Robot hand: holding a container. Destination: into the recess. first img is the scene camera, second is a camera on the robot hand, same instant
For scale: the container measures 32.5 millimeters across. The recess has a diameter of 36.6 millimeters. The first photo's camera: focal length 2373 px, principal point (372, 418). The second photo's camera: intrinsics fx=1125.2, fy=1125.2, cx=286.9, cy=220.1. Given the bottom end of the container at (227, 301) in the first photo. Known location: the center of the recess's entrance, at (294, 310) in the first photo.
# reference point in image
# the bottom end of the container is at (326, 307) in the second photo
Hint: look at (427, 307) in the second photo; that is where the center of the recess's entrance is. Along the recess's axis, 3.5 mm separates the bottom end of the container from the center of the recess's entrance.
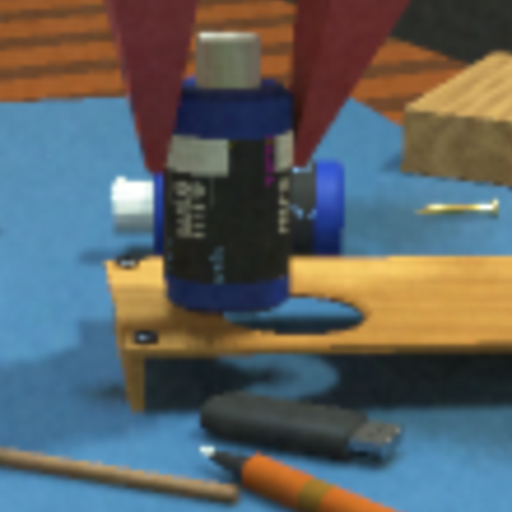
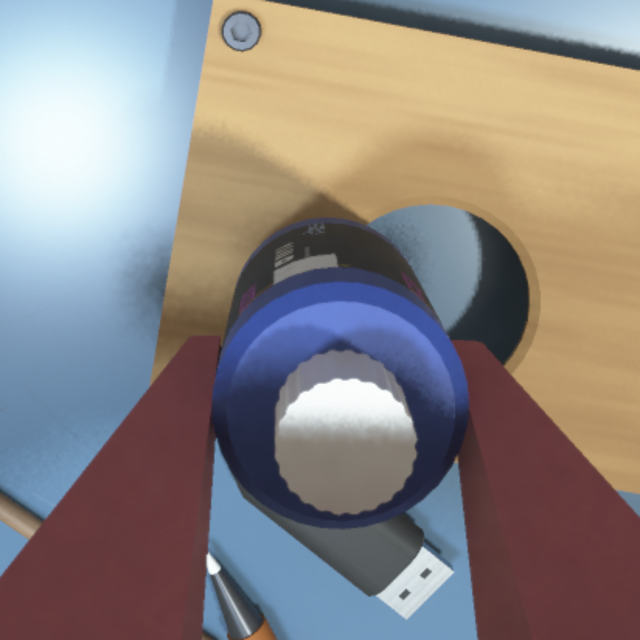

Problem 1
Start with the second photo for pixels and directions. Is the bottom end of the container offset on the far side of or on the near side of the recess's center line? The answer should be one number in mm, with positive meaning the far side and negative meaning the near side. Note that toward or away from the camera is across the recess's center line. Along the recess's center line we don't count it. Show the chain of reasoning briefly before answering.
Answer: The second photo: leading end at (326, 307), recess at (427, 307)
The first photo: leading end at (227, 301), recess at (294, 310)
Let g be the gap along the axis, d the offset away from the second photo's camera, and s the offset to the right in the second photo
s ≈ -17.2 mm
In the second photo it looks -6.0 mm out along the axis: 0.33 g + 0.94 d + 0.12 s = -6.0
In the first photo it looks 1.8 mm out along the axis: 0.95 g - 0.26 d + 0.17 s = 1.8
Solving: g = 3.5 mm, d = -5.4 mm
Final answer: -5.4
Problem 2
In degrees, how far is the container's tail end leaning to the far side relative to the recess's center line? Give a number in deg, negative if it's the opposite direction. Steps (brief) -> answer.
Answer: If it were straight, the container would be seen about 18° from end-on
It's seen about 14° from end-on
Its tail end leans 18 - 14 = 4° to the near side, so its leading end points to the far side
Final answer: -4
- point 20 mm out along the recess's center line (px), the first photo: (297, 236)
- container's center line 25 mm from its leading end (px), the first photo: (227, 205)
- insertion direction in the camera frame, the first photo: [-0.04, 0.94, 0.35]
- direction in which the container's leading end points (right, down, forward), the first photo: [-0.02, 0.96, 0.28]
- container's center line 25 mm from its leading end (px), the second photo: (331, 346)
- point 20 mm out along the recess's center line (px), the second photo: (442, 345)
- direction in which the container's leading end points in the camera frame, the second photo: [0.00, -0.16, 0.99]
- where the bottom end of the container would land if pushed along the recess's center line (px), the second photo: (325, 301)
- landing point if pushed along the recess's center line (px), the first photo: (227, 314)
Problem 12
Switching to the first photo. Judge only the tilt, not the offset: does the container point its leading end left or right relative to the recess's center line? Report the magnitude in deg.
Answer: right, 1°
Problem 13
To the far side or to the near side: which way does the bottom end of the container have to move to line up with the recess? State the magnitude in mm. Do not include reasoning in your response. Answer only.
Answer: far side, 4.6 mm
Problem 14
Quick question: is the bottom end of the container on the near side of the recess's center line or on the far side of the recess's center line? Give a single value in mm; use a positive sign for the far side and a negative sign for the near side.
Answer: -4.6
